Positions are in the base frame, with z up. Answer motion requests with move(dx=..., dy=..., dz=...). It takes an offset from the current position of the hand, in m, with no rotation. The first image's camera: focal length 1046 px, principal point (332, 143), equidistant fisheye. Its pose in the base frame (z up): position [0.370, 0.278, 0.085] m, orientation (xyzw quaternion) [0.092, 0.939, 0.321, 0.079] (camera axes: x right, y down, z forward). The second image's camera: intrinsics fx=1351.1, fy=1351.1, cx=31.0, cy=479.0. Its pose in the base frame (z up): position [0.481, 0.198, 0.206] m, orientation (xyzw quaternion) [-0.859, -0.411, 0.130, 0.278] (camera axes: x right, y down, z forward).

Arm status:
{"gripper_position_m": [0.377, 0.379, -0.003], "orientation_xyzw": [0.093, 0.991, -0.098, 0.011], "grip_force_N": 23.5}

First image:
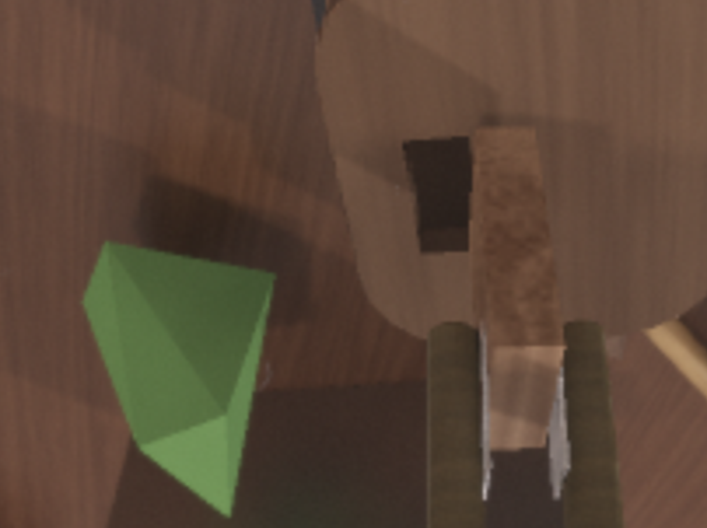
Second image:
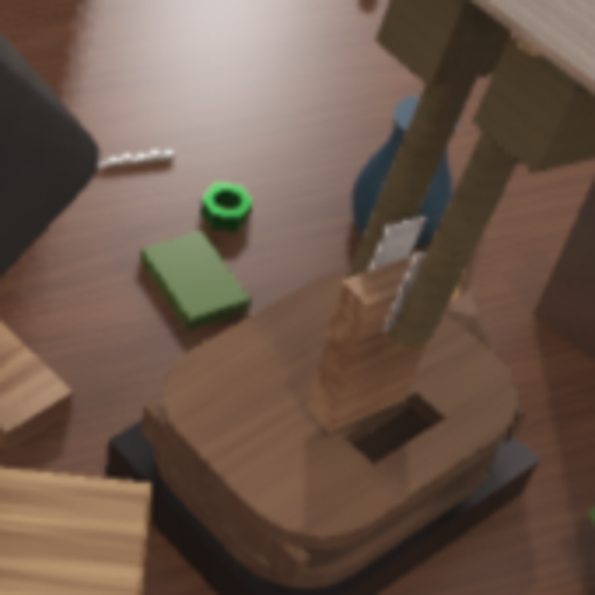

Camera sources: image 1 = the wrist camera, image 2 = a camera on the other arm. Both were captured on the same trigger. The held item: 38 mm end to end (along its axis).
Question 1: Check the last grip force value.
23.5 N

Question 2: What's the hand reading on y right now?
0.379

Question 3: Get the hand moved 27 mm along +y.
move(dx=0.000, dy=0.027, dz=0.000)

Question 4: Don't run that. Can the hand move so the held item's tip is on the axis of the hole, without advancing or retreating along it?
move(dx=0.009, dy=0.004, dz=0.000)
